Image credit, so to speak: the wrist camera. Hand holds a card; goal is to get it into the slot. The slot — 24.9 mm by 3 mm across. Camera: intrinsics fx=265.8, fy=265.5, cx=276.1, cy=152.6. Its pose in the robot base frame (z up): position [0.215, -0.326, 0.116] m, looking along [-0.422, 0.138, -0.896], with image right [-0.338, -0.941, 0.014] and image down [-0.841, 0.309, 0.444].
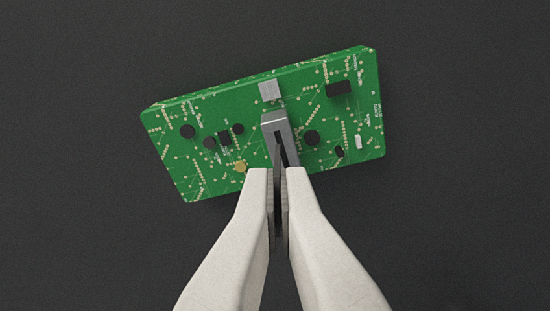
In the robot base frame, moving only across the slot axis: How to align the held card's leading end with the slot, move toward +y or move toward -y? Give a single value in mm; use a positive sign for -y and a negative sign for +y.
4

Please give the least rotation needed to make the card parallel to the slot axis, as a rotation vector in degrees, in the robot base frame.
[0, -6, 0]

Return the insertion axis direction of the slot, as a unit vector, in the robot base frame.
[0.00, 0.00, -1.00]

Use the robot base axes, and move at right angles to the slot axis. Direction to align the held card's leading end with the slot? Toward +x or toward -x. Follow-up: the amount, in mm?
3 mm +x

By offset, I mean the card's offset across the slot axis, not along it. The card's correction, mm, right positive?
3 mm

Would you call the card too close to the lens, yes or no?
No

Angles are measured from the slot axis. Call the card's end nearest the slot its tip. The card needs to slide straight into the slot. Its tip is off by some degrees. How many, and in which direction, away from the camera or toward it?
6 degrees, away from the camera.

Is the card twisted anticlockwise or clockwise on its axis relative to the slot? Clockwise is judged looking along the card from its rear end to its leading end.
Clockwise

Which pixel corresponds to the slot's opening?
[283, 154]

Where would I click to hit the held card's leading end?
[278, 169]

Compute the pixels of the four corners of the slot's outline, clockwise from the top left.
[273, 131], [279, 129], [292, 175], [286, 177]

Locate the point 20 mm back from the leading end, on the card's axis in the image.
[277, 191]

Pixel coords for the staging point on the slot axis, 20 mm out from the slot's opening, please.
[285, 176]

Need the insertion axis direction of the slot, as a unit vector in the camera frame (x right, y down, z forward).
[-0.01, -0.44, 0.90]

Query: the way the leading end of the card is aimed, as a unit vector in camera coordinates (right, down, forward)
[0.02, -0.35, 0.94]

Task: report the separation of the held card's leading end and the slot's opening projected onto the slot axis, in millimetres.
8

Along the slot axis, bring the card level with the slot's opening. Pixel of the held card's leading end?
[278, 161]

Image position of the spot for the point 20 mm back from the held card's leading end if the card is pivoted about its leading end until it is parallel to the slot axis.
[279, 195]
